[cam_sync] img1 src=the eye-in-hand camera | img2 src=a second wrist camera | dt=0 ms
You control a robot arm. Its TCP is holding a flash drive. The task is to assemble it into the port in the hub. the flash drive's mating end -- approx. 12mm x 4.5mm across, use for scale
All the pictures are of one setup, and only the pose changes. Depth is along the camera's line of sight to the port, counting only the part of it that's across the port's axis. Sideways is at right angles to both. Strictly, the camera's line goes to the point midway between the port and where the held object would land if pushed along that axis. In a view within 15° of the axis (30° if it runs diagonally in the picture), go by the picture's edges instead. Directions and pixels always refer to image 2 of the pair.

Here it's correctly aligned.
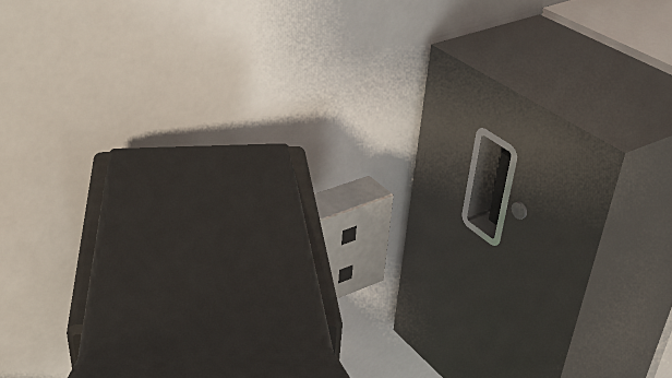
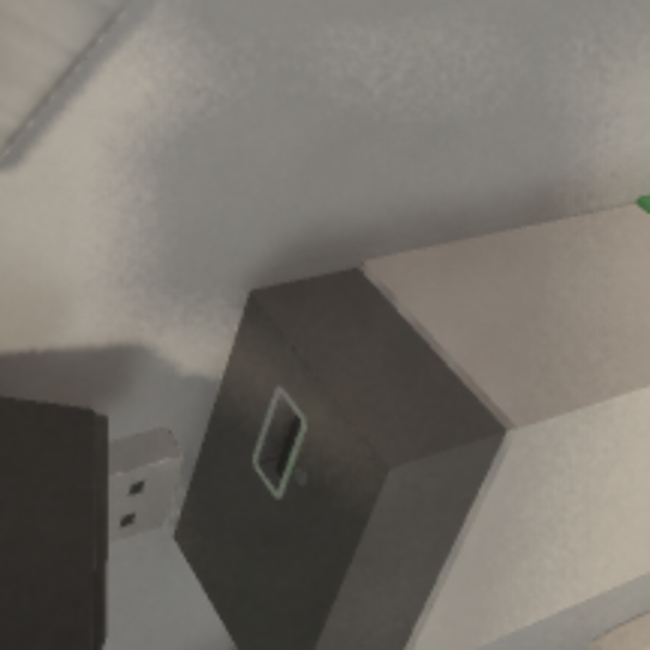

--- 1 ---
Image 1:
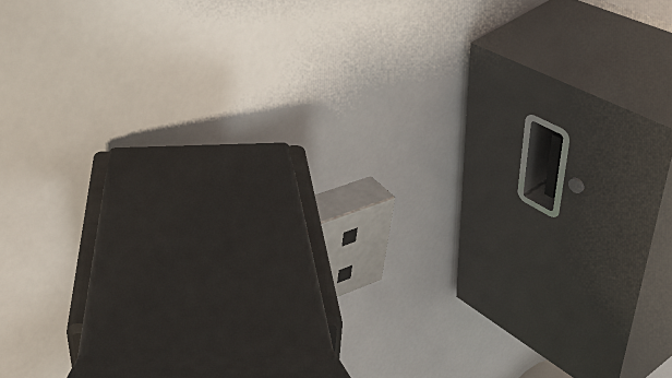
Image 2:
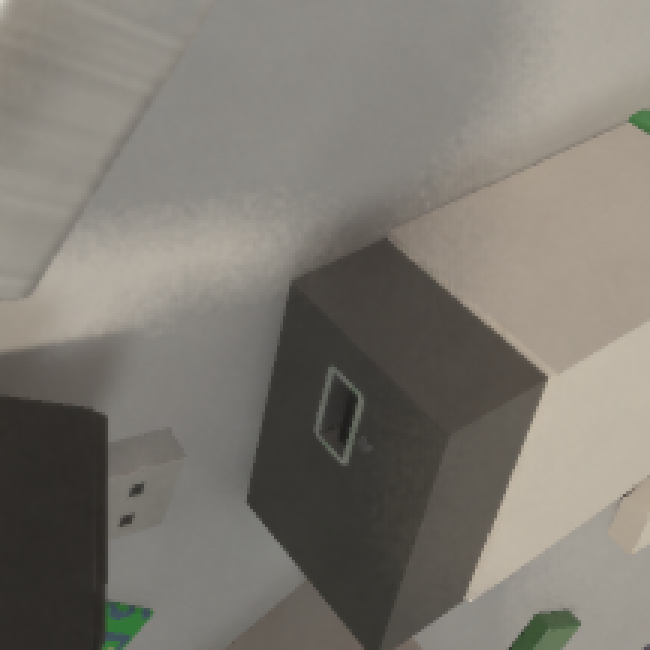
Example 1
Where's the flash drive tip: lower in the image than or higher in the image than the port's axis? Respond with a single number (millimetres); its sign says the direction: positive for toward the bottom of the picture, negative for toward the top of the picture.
-3
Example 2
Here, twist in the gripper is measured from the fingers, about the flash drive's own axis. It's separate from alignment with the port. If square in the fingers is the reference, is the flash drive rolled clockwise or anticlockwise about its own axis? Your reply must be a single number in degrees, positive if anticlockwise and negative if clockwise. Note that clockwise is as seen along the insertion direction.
-3
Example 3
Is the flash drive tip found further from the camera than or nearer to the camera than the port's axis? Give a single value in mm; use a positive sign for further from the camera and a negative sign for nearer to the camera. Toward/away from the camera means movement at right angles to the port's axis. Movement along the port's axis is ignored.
-6
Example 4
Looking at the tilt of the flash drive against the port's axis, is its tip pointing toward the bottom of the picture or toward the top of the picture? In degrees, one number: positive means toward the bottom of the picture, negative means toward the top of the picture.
9
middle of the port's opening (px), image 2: (338, 416)
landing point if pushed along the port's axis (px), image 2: (348, 380)

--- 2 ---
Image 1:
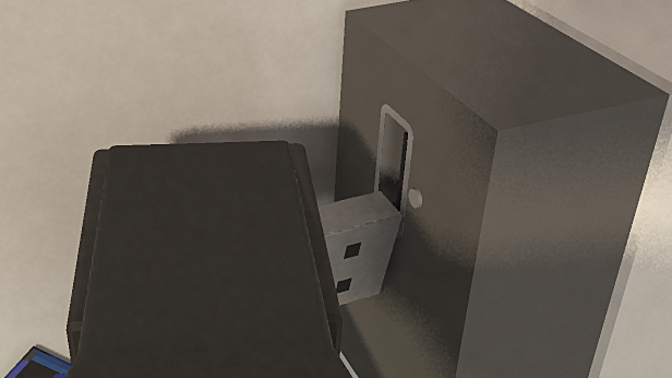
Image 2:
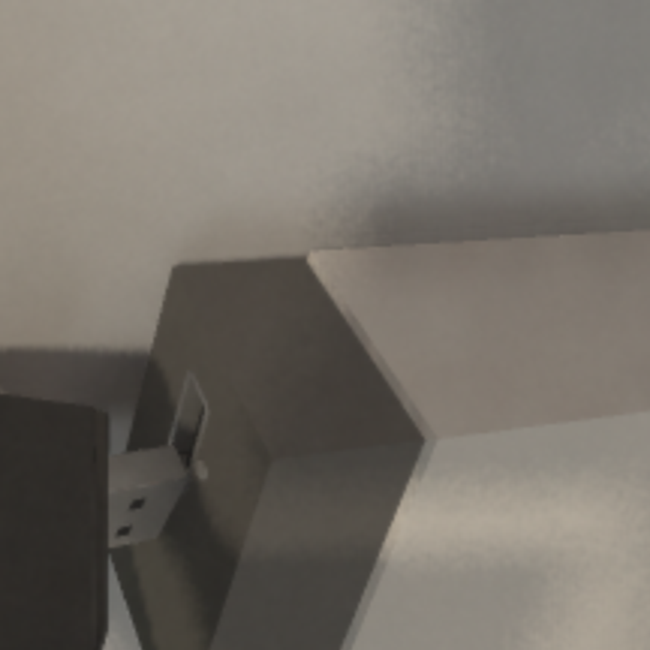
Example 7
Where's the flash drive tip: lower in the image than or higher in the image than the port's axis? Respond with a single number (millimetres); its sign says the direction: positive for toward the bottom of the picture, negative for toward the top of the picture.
6
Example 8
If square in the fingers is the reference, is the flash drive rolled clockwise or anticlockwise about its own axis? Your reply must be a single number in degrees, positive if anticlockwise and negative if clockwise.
-7
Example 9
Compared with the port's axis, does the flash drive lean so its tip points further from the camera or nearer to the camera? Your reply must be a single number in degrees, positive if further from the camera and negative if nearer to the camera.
7
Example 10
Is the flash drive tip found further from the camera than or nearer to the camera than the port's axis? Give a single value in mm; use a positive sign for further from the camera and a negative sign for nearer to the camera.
7
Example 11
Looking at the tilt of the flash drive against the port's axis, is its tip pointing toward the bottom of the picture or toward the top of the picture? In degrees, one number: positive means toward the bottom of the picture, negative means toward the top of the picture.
-2
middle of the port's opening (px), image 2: (187, 432)
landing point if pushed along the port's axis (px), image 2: (172, 490)

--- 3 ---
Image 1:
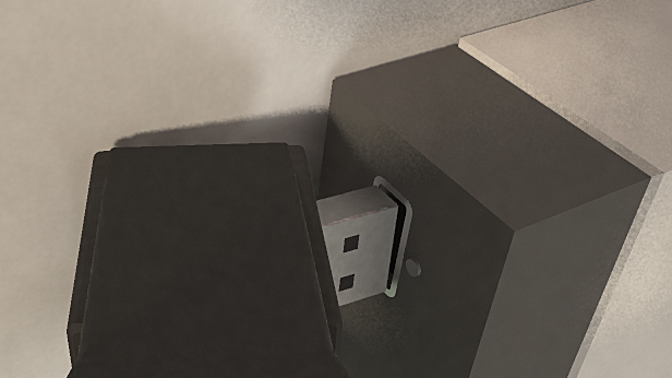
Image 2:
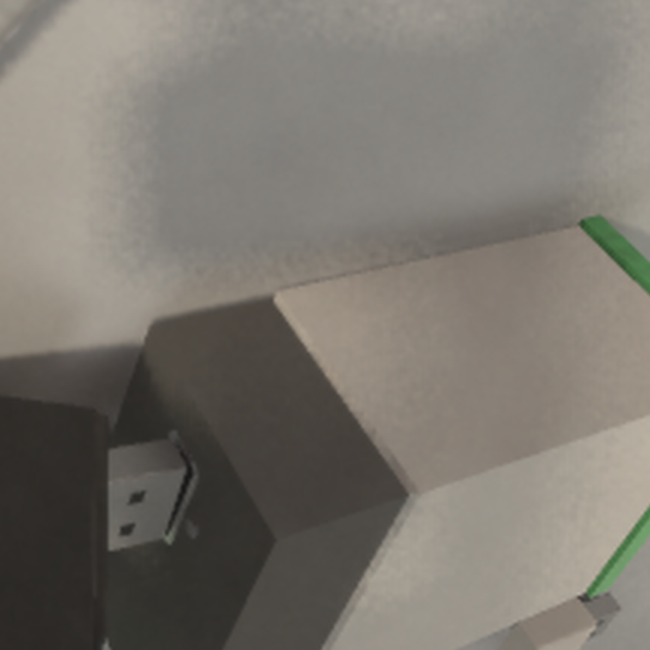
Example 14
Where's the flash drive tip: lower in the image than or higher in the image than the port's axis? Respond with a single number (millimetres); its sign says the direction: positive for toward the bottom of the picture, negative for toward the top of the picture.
0
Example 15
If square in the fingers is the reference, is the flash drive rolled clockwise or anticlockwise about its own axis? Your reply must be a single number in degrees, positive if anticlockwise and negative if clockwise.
0
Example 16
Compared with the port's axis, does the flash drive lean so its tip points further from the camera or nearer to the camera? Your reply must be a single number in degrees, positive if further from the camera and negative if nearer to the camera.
-1
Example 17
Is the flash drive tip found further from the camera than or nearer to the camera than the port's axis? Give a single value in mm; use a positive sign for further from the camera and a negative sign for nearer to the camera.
0
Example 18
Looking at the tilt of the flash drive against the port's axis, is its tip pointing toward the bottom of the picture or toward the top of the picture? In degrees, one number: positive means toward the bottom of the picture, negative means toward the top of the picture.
4
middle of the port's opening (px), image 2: (171, 487)
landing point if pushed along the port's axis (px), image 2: (171, 487)

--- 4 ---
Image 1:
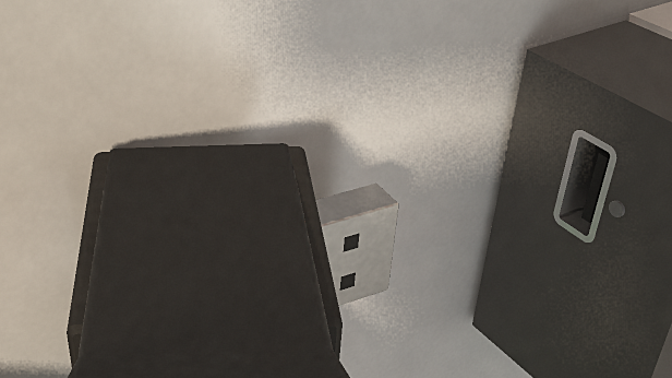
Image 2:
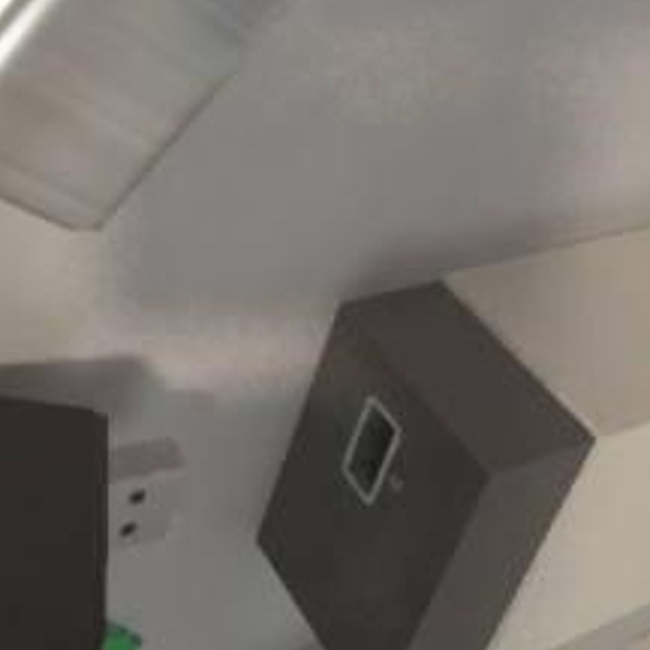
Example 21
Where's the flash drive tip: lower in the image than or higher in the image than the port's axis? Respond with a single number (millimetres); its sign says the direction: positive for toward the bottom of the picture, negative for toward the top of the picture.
-3
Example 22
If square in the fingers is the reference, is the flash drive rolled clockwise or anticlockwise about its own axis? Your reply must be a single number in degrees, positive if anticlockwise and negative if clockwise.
0
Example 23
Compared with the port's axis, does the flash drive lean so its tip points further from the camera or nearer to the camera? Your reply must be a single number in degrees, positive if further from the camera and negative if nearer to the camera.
-2
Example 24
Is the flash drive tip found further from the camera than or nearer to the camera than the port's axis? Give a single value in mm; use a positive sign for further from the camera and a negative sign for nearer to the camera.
-1
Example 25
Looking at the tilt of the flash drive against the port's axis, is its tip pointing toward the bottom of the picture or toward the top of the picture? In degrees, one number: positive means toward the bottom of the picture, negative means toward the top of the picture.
4
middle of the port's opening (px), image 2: (370, 450)
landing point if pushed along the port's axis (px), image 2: (369, 427)

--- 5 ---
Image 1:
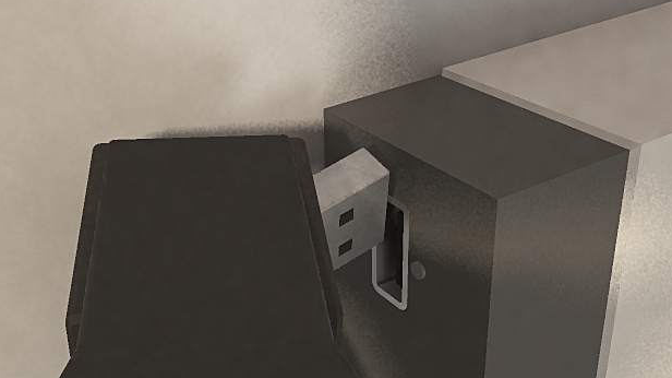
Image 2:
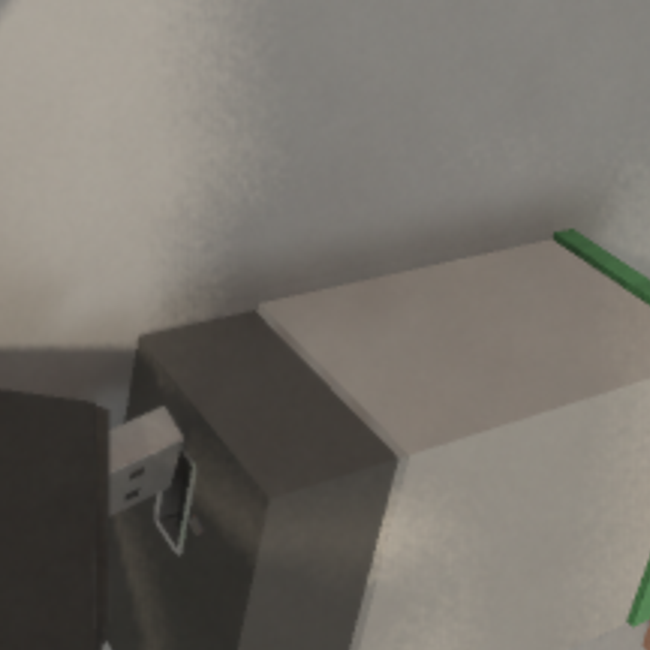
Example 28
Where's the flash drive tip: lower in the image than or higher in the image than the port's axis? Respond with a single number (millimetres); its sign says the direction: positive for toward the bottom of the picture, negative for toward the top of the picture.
-5
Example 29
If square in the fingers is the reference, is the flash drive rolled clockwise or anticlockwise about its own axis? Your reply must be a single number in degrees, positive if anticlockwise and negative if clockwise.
-11
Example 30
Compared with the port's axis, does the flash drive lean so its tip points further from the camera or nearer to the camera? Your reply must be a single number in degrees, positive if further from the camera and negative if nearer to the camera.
-9
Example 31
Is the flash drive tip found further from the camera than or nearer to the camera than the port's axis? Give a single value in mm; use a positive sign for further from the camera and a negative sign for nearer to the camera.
-6
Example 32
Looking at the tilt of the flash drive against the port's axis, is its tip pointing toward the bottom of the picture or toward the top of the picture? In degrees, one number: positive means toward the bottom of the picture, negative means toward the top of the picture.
-8
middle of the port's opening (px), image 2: (174, 493)
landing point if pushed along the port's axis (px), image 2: (186, 441)
